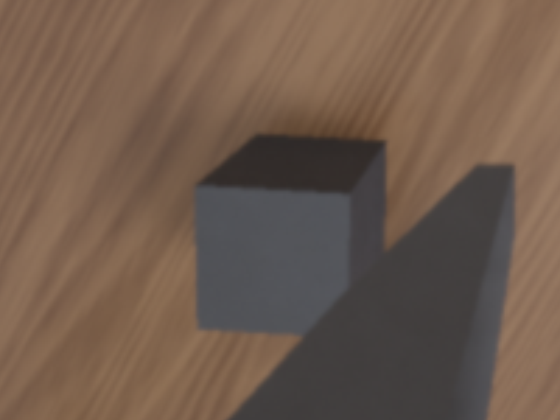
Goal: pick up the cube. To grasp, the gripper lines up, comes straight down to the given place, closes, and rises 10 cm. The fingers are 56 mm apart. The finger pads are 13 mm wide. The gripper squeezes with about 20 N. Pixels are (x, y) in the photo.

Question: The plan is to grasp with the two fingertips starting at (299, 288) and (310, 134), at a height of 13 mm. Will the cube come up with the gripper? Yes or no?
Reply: Yes
